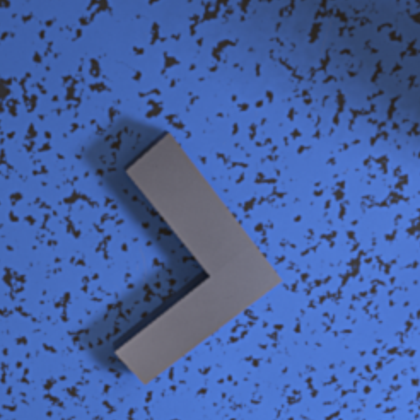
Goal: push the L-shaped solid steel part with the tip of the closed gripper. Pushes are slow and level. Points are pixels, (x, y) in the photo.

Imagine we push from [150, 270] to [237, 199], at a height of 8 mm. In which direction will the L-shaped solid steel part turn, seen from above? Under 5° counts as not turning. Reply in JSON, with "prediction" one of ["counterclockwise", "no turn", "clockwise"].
{"prediction": "clockwise"}
